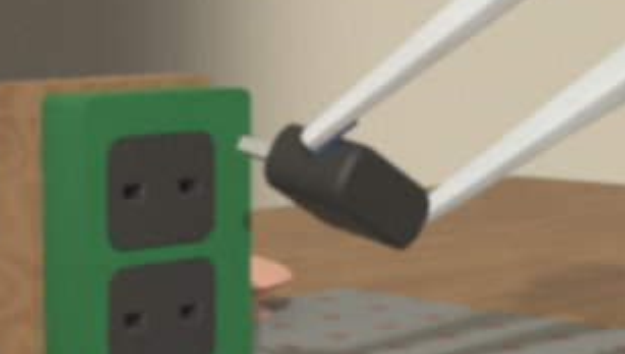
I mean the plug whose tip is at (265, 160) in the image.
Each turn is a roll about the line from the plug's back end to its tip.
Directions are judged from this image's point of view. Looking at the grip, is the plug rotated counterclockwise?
yes
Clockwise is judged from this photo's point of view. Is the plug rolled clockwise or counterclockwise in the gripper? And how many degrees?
8.6° counterclockwise
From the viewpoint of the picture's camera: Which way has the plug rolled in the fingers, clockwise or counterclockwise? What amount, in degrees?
8.6° counterclockwise
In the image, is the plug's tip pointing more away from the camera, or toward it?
away
